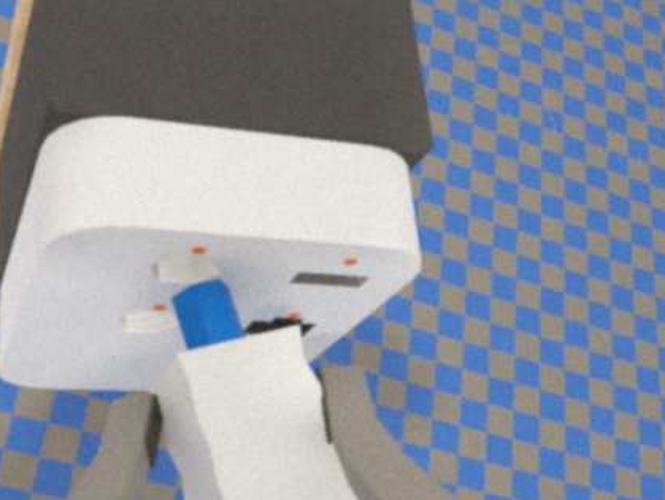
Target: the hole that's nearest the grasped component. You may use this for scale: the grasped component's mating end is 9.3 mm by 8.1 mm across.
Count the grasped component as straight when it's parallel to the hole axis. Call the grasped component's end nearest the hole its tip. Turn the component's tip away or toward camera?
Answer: away
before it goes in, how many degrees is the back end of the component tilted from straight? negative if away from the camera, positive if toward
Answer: -4°
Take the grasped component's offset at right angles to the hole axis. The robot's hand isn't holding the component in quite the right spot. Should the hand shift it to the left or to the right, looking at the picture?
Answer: It should shift it to the left.
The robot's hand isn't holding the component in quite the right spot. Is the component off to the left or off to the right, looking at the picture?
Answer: It's off to the right.
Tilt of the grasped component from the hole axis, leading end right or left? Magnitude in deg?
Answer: 14 deg left
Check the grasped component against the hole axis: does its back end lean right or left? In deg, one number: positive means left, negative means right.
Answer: -14
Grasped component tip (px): [199, 291]
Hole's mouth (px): [184, 270]
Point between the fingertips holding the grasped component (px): [238, 390]
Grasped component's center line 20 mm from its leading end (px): [241, 418]
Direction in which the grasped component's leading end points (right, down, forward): [-0.31, -0.90, 0.30]
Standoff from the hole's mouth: 3.3 mm
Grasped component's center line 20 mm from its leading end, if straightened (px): [206, 423]
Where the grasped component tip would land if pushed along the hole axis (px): [198, 270]
